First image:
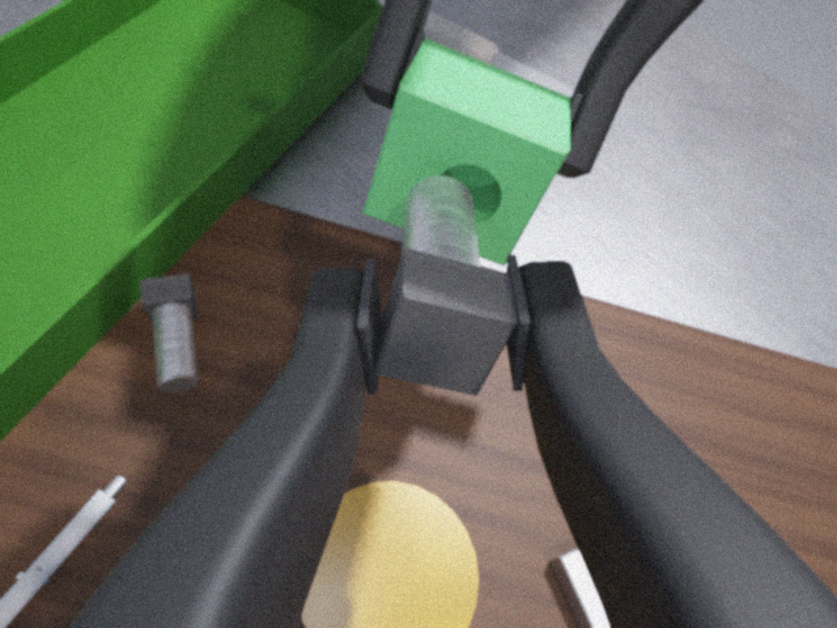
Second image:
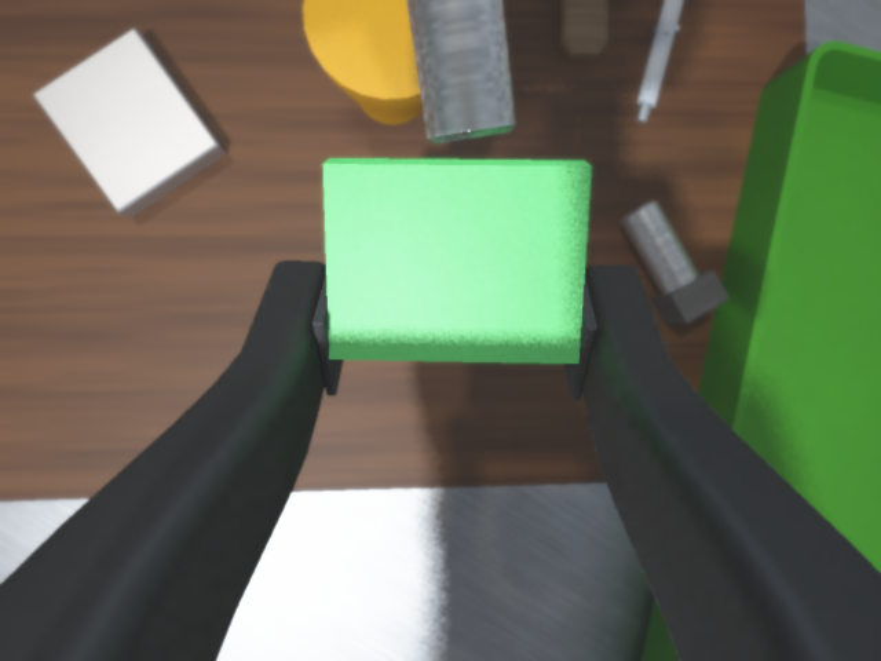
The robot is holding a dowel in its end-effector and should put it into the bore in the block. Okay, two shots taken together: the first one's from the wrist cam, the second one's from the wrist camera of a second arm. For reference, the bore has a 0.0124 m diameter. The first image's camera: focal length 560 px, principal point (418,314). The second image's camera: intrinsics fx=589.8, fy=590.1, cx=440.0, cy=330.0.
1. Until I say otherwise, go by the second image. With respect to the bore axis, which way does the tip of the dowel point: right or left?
right

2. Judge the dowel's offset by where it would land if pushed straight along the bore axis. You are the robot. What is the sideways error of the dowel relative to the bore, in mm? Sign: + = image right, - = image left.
+4.4 mm

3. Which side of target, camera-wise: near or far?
Far.

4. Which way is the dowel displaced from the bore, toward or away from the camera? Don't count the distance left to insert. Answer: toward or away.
away

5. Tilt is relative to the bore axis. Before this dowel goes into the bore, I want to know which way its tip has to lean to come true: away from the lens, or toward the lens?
Toward the lens

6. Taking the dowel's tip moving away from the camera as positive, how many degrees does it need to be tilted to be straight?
-5.2°
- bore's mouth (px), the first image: (467,195)
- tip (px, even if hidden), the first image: (438,204)
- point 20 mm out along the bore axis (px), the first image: (451,261)
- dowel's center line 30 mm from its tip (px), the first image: (442,315)
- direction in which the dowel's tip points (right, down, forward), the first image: [0.01, -0.66, 0.75]
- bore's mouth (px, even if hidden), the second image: (439,165)
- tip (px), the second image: (472,137)
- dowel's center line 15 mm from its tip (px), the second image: (456,17)
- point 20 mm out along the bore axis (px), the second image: (441,3)
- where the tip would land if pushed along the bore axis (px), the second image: (471,166)
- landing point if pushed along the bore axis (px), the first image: (442,193)

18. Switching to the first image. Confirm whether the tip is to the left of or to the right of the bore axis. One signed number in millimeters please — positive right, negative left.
-4.5

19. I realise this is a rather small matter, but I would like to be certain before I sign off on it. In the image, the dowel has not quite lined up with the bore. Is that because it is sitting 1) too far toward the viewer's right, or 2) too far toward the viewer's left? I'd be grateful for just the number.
2

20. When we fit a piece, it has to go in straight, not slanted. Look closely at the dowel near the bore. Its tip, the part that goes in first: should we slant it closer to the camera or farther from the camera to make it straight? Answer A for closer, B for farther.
A

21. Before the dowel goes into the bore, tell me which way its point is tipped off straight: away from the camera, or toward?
Away
